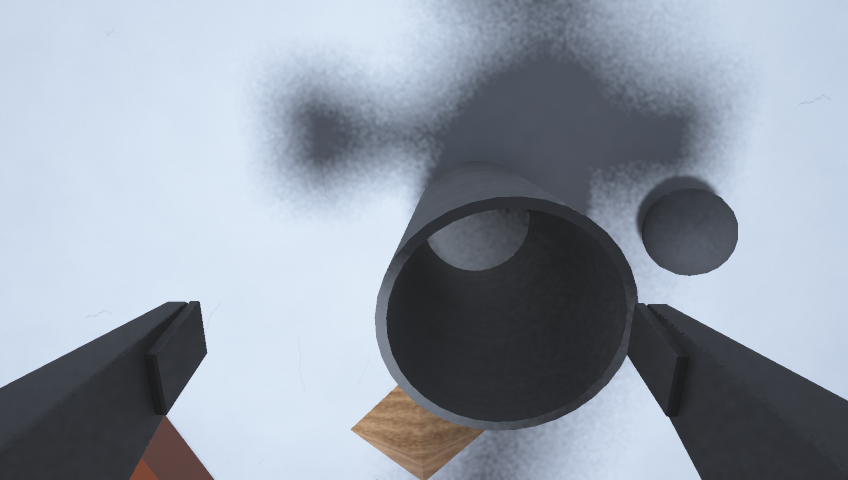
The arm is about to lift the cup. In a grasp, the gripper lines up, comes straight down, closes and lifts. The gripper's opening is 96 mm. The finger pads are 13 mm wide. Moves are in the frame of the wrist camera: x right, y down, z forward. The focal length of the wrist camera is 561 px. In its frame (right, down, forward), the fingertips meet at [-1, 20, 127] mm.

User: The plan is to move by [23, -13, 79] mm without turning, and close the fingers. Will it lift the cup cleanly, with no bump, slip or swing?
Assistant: Yes.

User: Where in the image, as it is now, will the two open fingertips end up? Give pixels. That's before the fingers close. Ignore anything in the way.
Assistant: [351, 258] and [613, 259]

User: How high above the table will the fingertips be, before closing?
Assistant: 62 mm
